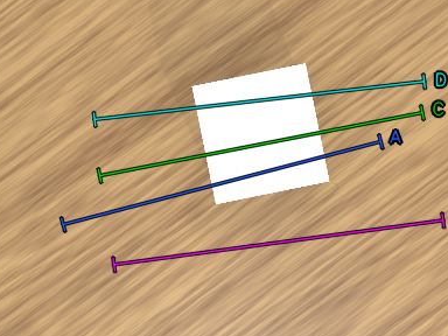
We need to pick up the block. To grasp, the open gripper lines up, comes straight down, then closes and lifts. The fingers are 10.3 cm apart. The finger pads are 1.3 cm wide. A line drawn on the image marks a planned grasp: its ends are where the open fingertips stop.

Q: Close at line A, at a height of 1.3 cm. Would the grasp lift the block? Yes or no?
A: Yes
